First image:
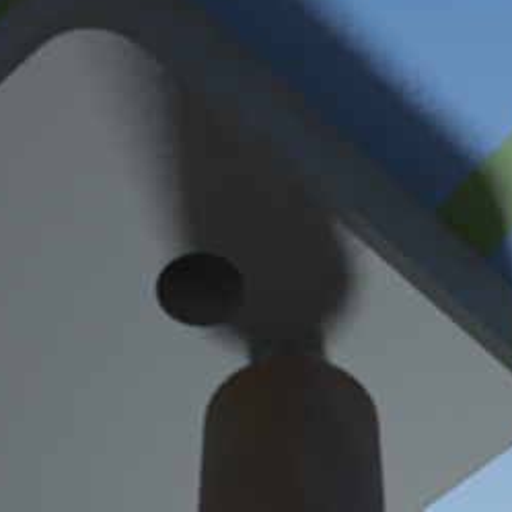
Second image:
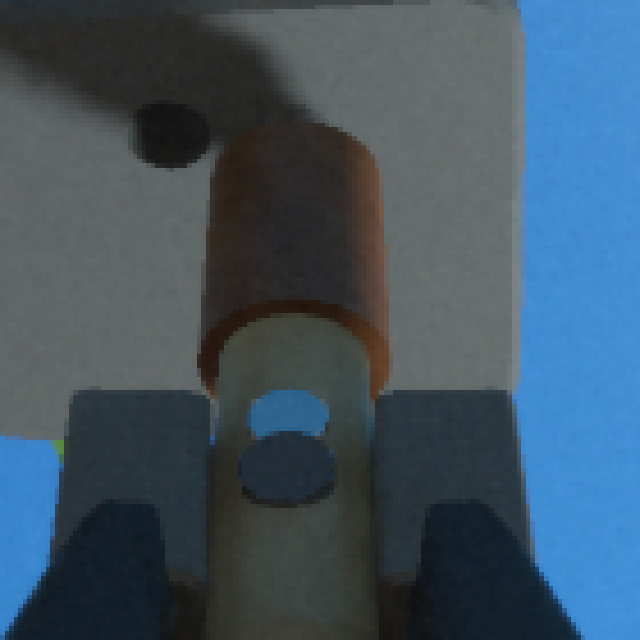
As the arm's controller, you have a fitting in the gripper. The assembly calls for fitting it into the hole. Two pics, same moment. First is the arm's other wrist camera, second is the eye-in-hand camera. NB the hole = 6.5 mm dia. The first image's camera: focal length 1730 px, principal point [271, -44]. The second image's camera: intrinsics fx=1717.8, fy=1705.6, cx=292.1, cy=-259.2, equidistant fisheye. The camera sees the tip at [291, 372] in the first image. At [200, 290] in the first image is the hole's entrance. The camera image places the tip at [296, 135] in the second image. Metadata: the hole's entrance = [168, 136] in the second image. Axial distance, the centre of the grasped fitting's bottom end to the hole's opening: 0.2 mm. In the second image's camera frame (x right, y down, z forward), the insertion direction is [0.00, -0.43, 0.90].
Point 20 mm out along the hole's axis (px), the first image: [185, 488]
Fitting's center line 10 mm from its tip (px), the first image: [291, 466]
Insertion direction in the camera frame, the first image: [0.01, -0.43, 0.91]
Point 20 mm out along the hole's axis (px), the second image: [150, 322]
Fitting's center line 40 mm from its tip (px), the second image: [292, 560]
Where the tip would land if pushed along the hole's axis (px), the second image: [296, 133]
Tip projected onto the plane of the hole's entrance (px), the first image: [291, 371]

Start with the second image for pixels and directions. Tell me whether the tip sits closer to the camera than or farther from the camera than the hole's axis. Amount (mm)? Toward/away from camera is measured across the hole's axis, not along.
Closer, 0.8 mm

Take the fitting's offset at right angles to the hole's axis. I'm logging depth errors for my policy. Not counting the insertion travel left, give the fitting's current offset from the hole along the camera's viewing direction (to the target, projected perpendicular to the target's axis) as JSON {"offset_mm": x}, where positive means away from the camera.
{"offset_mm": -0.8}

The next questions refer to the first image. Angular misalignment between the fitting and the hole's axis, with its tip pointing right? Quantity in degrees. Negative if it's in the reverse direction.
0
